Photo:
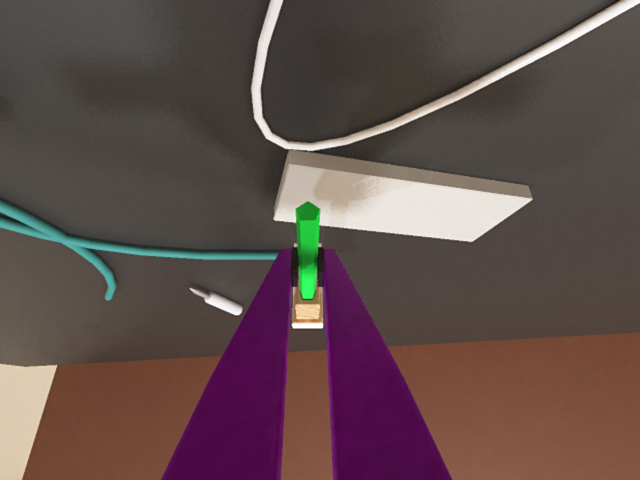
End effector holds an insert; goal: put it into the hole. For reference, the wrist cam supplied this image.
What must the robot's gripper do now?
It's lined up and straight, so push it straight in.
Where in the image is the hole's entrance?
[307, 292]
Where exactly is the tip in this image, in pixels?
[307, 292]
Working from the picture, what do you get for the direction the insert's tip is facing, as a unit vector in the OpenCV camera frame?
[-0.02, 0.45, 0.89]
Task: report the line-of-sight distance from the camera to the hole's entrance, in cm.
18.3 cm
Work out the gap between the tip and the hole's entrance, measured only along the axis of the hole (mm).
1.3 mm
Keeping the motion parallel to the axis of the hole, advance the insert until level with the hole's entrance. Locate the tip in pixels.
[307, 292]
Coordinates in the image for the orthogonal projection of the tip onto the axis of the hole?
[307, 292]
